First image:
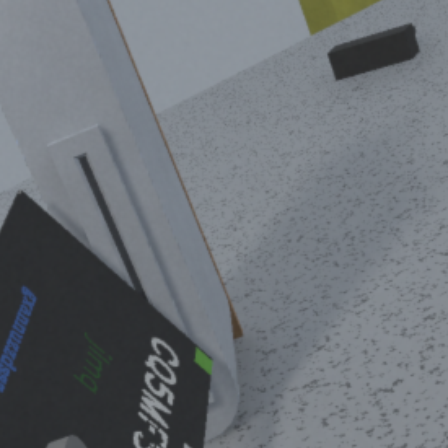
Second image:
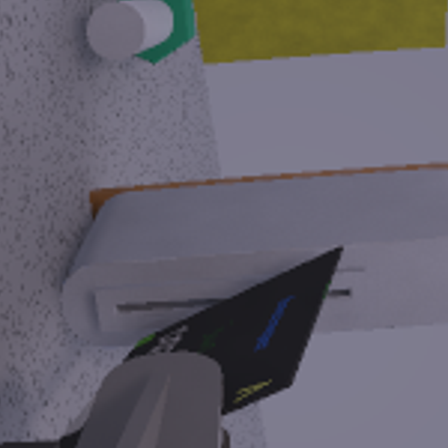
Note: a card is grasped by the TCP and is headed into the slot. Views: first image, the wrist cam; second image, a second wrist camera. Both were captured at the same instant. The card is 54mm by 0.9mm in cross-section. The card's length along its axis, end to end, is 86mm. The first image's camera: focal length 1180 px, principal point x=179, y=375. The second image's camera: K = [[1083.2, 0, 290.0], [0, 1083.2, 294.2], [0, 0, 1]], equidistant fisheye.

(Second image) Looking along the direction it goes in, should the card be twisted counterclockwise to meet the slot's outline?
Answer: No.
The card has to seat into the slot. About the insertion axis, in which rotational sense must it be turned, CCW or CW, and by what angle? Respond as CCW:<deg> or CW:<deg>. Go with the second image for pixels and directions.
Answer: CW:23
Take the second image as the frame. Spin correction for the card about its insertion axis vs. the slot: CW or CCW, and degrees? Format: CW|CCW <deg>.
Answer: CW 23
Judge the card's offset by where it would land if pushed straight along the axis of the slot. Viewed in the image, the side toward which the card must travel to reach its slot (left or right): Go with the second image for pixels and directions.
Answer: Left
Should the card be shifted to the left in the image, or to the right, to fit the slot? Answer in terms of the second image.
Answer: It should be shifted to the left.
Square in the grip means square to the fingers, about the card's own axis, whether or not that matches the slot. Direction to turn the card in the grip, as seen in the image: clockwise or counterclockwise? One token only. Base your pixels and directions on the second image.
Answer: clockwise
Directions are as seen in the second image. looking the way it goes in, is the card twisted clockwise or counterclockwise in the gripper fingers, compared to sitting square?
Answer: counterclockwise
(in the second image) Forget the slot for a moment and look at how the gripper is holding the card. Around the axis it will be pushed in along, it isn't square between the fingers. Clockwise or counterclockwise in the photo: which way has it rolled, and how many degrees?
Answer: counterclockwise, 24 degrees
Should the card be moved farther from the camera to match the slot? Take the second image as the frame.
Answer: Yes
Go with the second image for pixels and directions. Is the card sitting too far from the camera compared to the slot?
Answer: No
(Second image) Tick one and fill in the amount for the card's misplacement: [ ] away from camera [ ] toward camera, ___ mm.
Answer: Toward camera, 3 mm
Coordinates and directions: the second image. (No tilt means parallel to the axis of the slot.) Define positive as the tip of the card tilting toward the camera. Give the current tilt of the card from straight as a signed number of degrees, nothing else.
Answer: -6
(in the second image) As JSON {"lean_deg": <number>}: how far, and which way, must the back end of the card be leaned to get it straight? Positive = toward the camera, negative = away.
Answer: {"lean_deg": -6}
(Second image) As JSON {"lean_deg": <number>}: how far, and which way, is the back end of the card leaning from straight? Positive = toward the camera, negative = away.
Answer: {"lean_deg": 6}
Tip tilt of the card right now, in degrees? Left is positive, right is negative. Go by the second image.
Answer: -9°
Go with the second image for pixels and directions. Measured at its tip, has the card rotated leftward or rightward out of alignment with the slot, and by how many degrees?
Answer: Rightward, 9°
